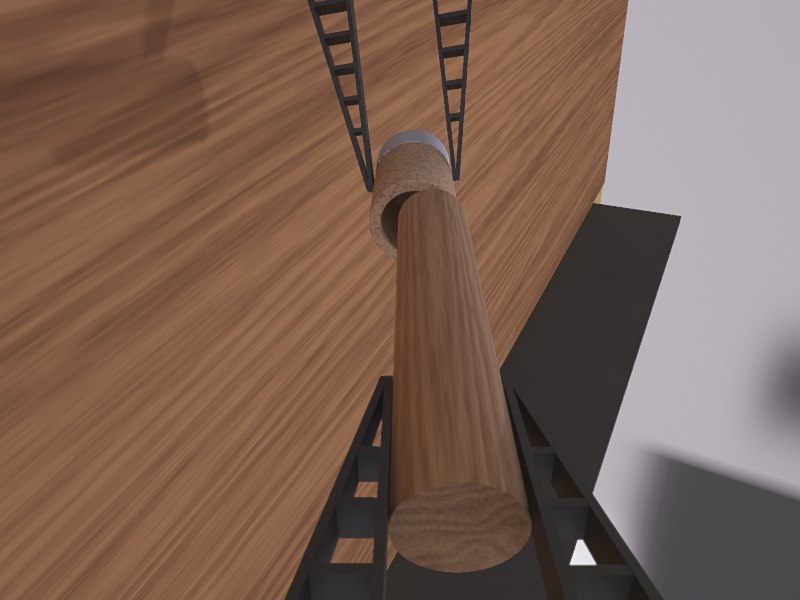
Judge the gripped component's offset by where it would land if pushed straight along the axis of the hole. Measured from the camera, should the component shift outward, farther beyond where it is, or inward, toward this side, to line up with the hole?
Outward
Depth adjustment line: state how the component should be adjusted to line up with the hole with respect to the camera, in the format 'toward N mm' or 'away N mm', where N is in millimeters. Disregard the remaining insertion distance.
away 1 mm
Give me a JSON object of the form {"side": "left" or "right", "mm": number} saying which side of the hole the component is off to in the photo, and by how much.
{"side": "right", "mm": 6}
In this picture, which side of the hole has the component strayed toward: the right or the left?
It has strayed toward the right.
